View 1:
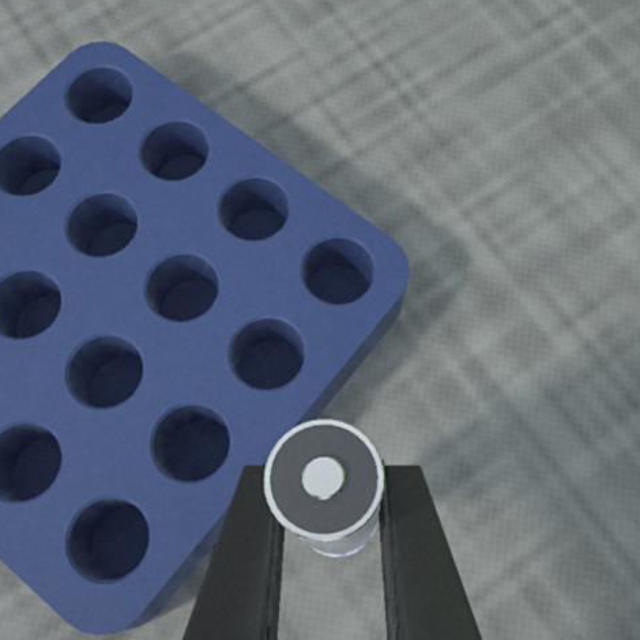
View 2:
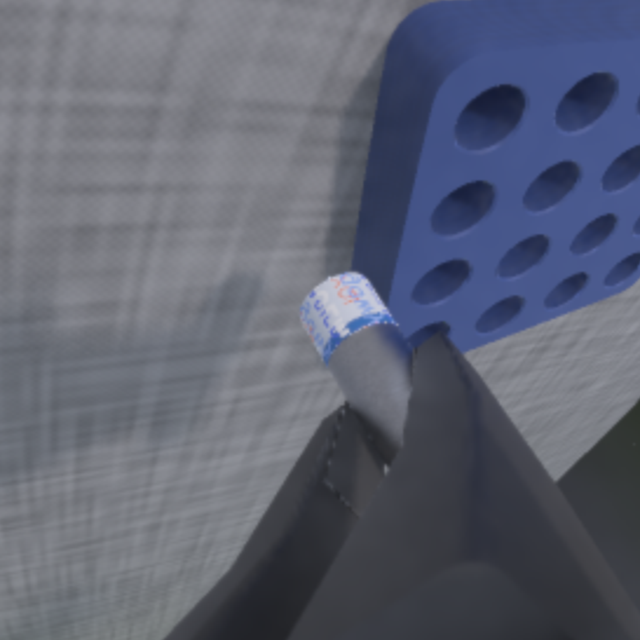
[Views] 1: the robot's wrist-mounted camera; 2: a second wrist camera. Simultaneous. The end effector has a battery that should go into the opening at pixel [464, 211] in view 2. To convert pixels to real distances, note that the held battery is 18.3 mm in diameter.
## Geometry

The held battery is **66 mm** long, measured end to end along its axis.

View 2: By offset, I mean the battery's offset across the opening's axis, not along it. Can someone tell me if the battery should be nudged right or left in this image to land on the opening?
It should be nudged right.
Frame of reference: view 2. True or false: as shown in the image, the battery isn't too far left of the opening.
False
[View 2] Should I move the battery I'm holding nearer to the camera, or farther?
I should move it farther.
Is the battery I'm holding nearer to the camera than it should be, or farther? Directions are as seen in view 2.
It's nearer than it should be.
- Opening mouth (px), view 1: (191, 442)
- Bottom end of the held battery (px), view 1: (337, 515)
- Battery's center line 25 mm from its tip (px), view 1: (333, 504)
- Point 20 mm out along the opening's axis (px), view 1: (176, 426)
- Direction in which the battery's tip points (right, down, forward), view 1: [0.04, 0.33, 0.94]
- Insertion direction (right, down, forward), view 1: [0.00, 0.33, 0.95]
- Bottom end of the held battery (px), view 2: (334, 300)
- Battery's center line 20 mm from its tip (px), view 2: (374, 365)
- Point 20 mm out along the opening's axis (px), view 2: (505, 266)
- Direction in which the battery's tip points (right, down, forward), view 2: [-0.55, -0.70, 0.46]
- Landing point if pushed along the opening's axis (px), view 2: (318, 272)
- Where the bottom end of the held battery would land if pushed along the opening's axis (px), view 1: (337, 518)
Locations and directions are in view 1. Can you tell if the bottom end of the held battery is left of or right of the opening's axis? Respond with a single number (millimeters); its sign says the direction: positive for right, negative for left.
36.1
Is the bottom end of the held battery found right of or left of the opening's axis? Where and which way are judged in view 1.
Right
